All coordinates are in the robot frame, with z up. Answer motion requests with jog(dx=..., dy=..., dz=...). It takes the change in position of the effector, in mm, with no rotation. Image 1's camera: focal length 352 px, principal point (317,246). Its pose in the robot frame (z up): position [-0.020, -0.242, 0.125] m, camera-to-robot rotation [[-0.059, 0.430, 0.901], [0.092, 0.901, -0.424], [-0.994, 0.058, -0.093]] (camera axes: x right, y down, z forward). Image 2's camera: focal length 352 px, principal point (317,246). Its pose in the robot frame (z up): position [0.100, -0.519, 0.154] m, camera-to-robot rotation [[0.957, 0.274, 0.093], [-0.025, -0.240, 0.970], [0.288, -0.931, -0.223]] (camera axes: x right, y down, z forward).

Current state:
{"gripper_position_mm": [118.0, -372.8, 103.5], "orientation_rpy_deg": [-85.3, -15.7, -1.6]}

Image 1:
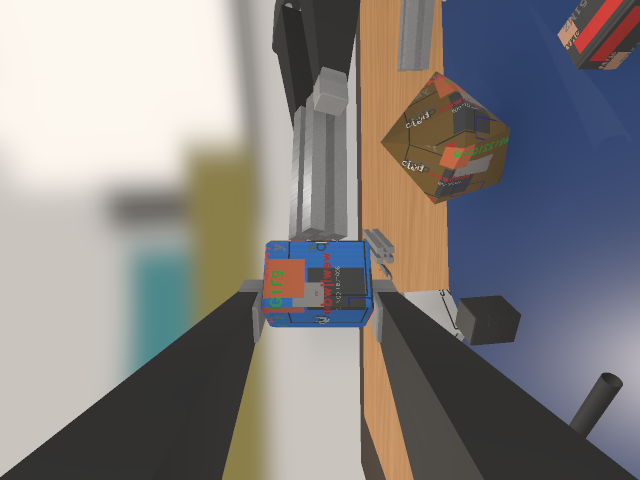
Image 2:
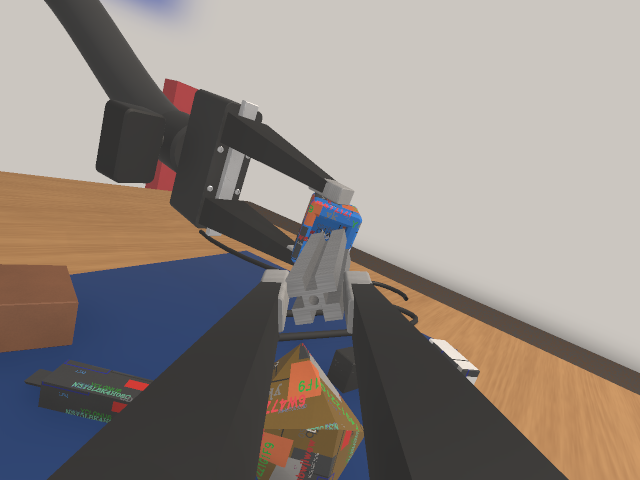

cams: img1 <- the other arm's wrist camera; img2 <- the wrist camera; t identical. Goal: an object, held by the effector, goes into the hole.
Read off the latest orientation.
[-85.3, -15.7, -1.6]
